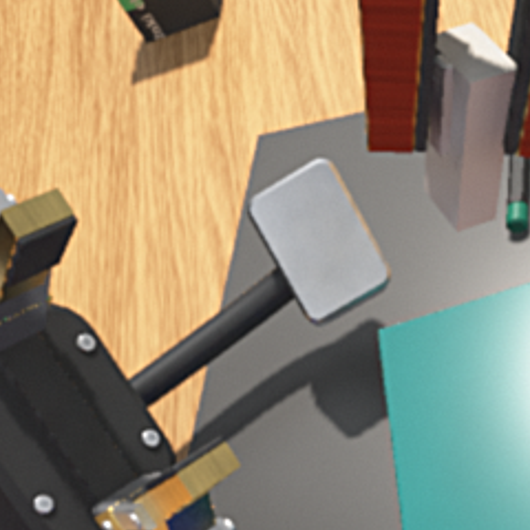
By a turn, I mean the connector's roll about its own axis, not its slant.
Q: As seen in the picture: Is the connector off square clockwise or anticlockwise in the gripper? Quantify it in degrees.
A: Anticlockwise, 26.4 degrees
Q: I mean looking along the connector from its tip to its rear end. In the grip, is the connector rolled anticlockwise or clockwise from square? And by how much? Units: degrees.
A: Clockwise, 26.4 degrees
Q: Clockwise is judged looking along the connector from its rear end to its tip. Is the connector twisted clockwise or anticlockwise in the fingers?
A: Anticlockwise
